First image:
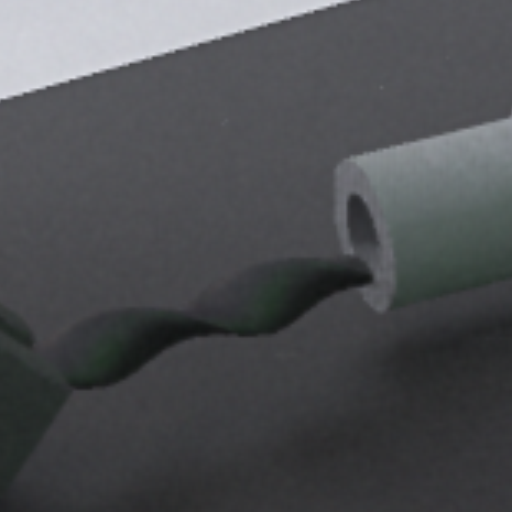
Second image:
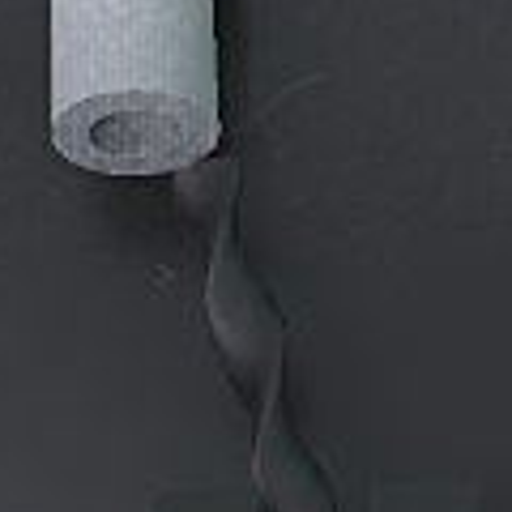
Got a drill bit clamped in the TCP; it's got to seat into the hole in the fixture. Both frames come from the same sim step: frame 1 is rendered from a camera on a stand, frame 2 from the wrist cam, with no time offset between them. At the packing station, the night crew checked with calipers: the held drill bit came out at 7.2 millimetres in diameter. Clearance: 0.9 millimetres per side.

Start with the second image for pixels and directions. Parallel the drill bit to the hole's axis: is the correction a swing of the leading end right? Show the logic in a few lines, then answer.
Leading end at (204, 169)
30 mm back along its center line: (280, 449)
If it were straight, that would be at (218, 462)
The difference has a component of 62.2 px right
At about 11.21 px/mm, that's 62.2 / 11.21 = 5.5 mm
Its tail end leans asin(5.5 / 30) = 11° that way, so its leading end points left
Answer: yes
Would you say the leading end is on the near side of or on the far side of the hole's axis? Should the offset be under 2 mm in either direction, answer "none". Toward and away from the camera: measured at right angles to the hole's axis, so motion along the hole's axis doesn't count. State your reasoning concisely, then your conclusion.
The second image: leading end at (204, 169), hole at (135, 134)
The first image: leading end at (354, 270), hole at (363, 235)
Let g be the gap along the axis, d the offset away from the second image's camera, and s the offset to the right in the second image
s ≈ 6.5 mm
In the second image it looks 3.4 mm out along the axis: 0.86 g + 0.51 d - 0.01 s = 3.4
In the first image it looks 3.2 mm across the axis (down is positive): 0.91 d + 0.41 s = 3.2
Solving: g = 3.7 mm, d = 0.6 mm
Answer: none
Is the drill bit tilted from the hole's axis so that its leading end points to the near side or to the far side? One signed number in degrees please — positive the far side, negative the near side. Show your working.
If it were straight, the drill bit would be seen about 61° from end-on
It's seen about 59° from end-on
Its tail end leans 61 - 59 = 2° to the near side, so its leading end points to the far side
Answer: 2
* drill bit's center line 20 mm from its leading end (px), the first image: (179, 325)
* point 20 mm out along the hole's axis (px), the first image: (179, 282)
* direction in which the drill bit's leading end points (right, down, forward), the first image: [0.89, -0.26, 0.37]
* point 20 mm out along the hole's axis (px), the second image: (140, 322)
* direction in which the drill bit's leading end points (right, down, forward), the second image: [-0.27, -0.87, 0.42]
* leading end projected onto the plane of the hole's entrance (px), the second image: (202, 136)
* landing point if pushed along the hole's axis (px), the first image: (388, 261)
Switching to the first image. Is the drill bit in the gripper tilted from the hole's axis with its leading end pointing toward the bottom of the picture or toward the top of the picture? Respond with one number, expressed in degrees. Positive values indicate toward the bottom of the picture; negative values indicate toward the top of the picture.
-2
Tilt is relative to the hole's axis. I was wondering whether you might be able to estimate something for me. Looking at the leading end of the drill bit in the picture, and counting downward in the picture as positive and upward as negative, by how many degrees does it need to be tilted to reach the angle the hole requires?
+2°
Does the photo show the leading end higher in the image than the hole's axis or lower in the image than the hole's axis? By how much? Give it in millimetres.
lower, 3.2 mm
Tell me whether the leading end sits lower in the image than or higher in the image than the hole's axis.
lower
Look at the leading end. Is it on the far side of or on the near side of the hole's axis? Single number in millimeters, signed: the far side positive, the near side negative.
-5.6
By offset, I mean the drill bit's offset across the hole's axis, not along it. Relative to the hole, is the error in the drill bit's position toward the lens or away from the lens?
Toward the lens
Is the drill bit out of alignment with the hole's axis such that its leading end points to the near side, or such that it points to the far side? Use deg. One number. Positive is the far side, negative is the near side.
11
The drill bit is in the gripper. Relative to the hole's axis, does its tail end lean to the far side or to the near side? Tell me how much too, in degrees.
near side, 11°
